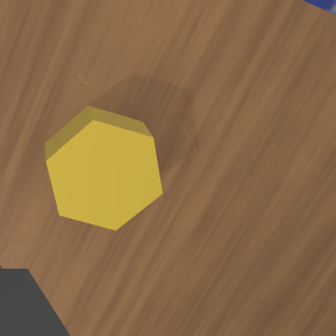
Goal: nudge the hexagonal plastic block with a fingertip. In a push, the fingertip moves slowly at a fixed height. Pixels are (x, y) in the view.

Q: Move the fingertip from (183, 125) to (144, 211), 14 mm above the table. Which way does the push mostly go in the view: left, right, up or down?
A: down

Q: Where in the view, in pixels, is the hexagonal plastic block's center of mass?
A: (101, 167)

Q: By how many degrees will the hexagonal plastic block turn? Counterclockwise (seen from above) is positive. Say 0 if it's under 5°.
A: -27
